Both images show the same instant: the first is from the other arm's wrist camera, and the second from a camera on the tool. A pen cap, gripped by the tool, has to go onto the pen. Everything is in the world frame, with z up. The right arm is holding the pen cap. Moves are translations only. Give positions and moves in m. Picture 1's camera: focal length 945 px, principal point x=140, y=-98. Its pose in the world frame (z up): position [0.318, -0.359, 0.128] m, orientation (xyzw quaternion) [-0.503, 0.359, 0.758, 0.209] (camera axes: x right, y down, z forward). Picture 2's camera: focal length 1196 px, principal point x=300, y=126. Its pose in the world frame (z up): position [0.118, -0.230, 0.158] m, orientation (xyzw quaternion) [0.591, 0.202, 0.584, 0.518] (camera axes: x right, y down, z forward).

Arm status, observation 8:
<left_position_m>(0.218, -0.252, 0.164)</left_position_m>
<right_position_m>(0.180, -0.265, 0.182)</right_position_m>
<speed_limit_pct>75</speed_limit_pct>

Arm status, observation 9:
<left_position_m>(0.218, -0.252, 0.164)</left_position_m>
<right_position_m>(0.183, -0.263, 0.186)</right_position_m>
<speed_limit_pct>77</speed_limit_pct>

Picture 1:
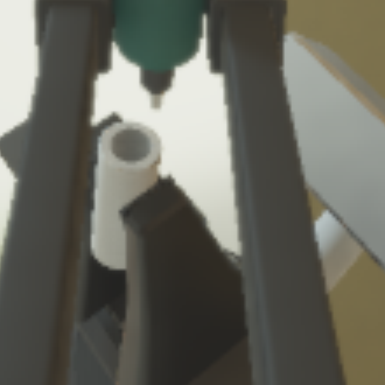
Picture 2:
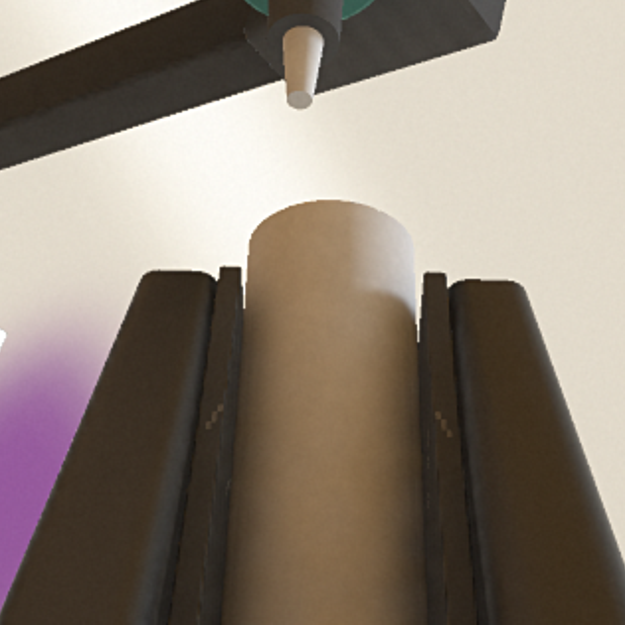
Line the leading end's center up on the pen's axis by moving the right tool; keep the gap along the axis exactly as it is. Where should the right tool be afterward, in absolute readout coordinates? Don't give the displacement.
(0.181, -0.263, 0.182)
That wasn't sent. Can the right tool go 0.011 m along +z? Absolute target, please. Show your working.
Now at (0.183, -0.263, 0.186)
Move by (0.000, 0.000, 0.011)
x: 0.183 + 0.000 = 0.183
y: -0.263 + 0.000 = -0.263
z: 0.186 + 0.011 = 0.197
=> (0.183, -0.263, 0.197)
